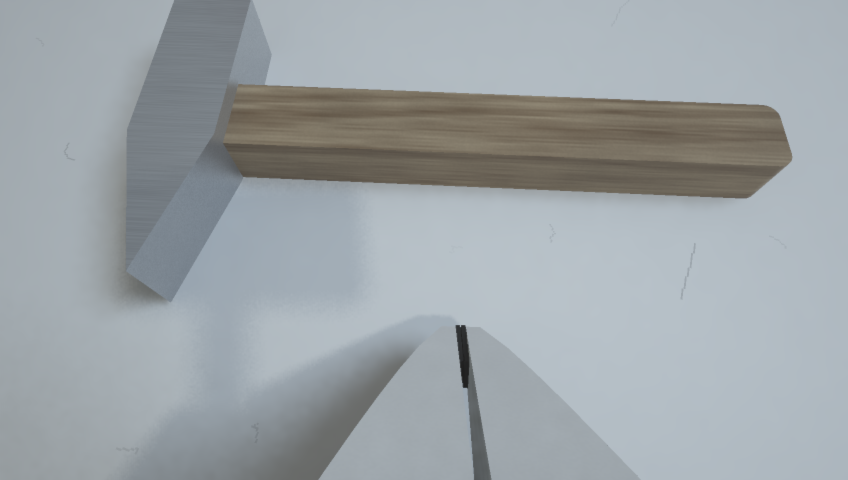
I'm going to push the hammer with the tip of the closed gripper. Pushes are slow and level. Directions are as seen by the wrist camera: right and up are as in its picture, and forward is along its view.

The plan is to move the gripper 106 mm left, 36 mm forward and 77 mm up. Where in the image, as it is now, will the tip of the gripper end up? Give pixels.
(159, 104)

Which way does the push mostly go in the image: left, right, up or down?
left

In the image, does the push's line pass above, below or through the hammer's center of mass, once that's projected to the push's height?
Below it

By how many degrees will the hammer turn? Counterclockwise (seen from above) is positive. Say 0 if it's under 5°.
-32
